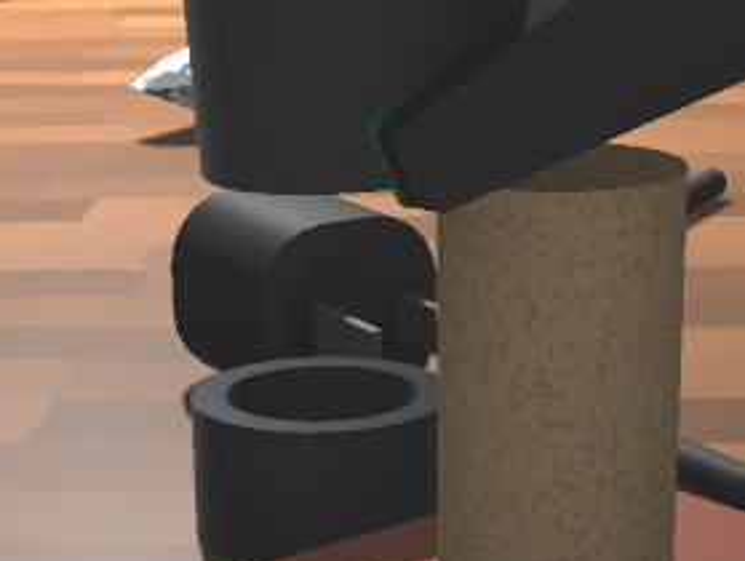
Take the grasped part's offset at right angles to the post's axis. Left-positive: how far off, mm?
16.6 mm
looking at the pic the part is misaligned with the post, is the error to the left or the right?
to the left
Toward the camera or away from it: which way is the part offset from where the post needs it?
Toward
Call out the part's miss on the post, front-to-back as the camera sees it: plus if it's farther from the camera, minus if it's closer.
-2.1 mm
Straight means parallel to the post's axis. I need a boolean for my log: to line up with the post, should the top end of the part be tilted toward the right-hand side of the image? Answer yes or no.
yes
